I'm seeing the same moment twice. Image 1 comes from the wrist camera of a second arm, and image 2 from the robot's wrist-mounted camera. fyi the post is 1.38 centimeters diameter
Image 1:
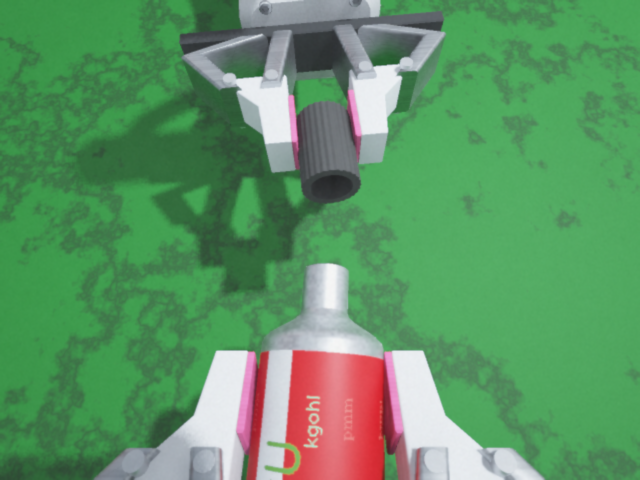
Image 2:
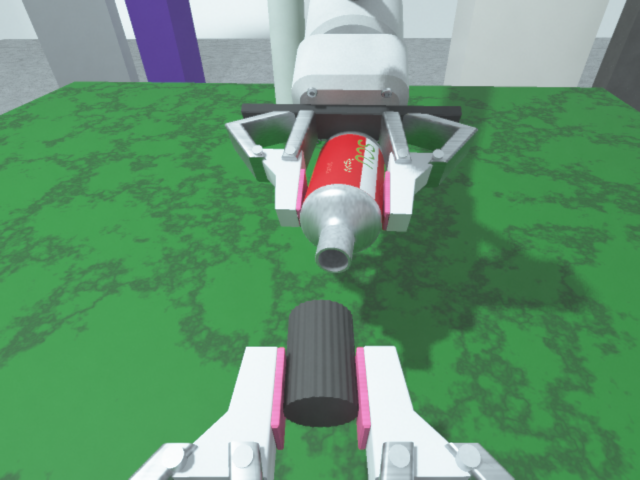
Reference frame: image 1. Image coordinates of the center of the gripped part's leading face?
[331, 187]

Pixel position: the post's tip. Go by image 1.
[326, 270]

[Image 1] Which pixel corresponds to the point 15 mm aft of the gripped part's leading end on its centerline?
[326, 152]

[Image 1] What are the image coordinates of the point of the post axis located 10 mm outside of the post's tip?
[327, 240]

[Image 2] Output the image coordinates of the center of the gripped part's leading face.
[320, 318]

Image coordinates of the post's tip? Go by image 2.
[333, 260]

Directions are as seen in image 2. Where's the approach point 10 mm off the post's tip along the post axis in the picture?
[329, 280]

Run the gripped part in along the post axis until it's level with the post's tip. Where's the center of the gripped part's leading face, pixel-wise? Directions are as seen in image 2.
[332, 257]

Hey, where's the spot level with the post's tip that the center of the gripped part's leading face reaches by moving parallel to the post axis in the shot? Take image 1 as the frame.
[327, 268]

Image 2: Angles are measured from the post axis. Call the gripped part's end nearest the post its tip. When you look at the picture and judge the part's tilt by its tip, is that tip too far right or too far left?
The tip is too far left.

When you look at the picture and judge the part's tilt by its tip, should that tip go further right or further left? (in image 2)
The tip should go further right.

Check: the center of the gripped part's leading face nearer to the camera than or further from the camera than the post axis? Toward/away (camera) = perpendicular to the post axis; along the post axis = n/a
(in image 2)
Nearer

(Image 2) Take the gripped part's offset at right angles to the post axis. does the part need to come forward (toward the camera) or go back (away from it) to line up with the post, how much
back, 1.6 mm

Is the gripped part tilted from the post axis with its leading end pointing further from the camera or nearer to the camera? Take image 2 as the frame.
Nearer
